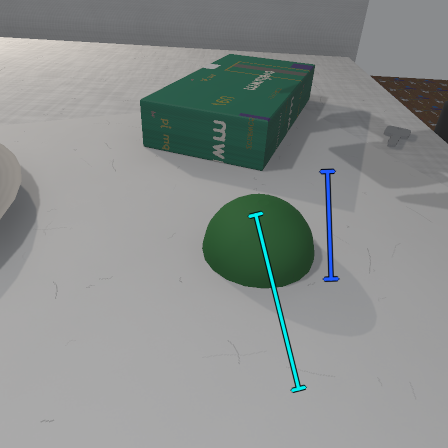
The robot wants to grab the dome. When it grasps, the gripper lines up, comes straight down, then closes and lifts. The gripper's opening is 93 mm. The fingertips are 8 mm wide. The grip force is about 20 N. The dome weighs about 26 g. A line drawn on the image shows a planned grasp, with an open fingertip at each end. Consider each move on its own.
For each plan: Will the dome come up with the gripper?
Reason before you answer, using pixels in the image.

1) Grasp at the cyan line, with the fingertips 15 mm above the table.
Open fingertips: (255, 214) and (298, 388)
Way in: a finger hits the dome at (261, 195).
Answer: No.

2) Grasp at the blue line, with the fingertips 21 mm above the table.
Open fingertips: (331, 279) and (327, 171)
Way in: clear.
Between the pads: nothing. They close 9 mm to the side of it.
Answer: No.
